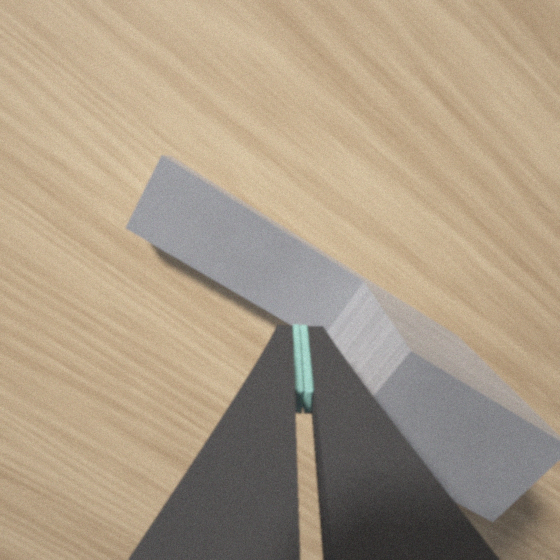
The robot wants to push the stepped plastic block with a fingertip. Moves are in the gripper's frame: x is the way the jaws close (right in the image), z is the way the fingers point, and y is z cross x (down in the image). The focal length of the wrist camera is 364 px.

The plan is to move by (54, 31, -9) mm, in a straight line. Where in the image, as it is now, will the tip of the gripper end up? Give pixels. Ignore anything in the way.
(479, 444)

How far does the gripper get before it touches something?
About 13 mm

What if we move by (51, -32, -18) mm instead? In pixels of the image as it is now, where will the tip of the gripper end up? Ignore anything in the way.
(556, 252)

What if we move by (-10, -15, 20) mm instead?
(267, 259)

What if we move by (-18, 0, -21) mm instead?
(226, 378)

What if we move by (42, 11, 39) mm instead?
(401, 309)

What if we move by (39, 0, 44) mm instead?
(395, 278)

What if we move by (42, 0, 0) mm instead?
(448, 338)

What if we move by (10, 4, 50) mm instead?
(320, 281)
